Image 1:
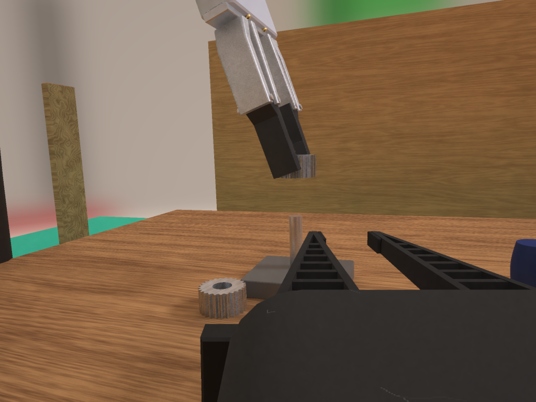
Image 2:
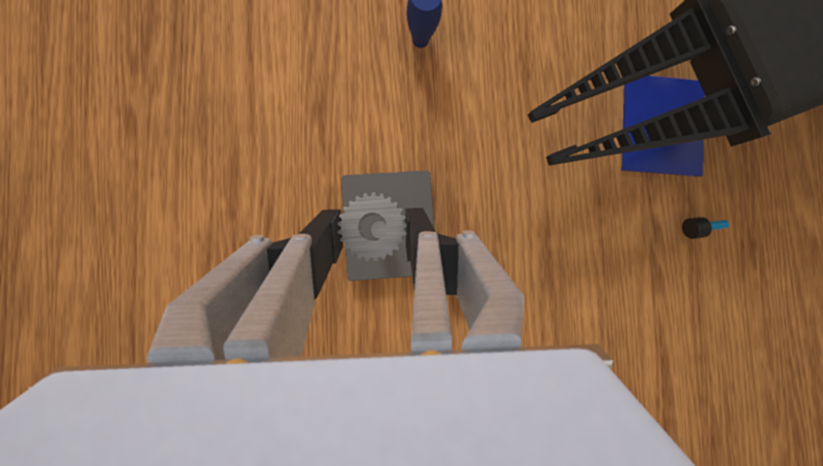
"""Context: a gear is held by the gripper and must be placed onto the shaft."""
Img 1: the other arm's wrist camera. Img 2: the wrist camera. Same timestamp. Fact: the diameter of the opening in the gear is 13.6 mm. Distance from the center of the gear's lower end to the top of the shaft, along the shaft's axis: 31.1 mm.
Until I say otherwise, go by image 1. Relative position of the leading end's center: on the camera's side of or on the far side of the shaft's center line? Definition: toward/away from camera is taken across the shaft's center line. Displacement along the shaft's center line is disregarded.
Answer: far side

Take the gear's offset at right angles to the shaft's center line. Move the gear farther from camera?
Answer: No

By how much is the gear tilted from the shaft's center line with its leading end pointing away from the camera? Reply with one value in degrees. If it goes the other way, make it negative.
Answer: 0
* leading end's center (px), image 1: (295, 176)
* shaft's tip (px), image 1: (295, 215)
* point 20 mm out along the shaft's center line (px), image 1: (294, 190)
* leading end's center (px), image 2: (374, 227)
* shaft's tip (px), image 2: (379, 229)
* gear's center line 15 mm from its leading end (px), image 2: (372, 226)
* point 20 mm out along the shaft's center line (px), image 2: (378, 229)
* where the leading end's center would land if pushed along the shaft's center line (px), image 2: (377, 229)
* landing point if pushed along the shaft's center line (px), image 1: (296, 215)
